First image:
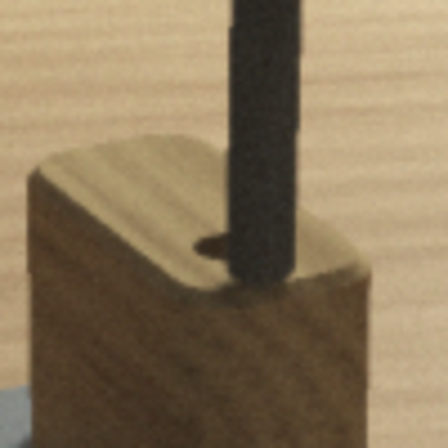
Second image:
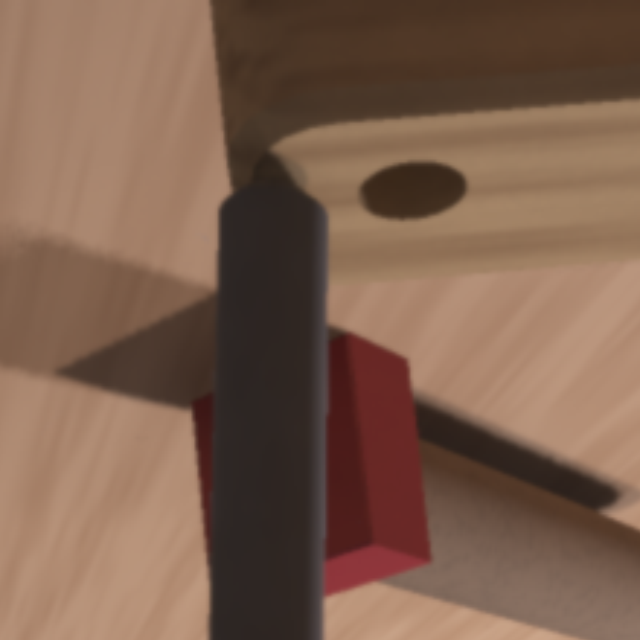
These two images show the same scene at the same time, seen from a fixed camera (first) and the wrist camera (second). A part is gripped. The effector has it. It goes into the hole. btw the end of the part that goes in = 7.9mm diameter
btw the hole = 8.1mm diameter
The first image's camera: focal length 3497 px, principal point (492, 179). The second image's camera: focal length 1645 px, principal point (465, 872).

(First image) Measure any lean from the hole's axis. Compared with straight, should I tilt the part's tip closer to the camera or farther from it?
Closer to the camera.
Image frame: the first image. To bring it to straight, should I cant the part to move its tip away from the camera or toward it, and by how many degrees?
Tip toward the camera, 7°
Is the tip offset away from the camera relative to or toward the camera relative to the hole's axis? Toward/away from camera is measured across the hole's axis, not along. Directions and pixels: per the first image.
Toward
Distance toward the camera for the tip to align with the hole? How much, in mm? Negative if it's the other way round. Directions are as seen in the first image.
-9.4
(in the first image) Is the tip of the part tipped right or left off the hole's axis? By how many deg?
1 degree left
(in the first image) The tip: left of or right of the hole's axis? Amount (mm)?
3.7 mm right
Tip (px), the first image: (259, 276)
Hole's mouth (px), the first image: (227, 247)
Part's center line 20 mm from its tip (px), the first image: (263, 120)
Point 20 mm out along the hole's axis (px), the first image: (228, 84)
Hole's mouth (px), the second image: (412, 191)
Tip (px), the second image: (274, 200)
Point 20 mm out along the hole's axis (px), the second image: (443, 455)
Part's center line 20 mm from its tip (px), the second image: (269, 464)
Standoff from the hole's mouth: 0.5 mm
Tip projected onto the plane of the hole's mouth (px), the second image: (273, 194)
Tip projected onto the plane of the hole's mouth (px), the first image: (259, 280)
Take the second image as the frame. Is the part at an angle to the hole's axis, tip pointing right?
Yes
